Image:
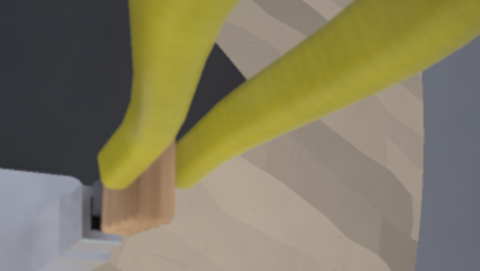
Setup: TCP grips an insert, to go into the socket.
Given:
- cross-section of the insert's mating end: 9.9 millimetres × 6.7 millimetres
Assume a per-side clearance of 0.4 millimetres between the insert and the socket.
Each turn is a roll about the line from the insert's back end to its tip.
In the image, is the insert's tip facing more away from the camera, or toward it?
away
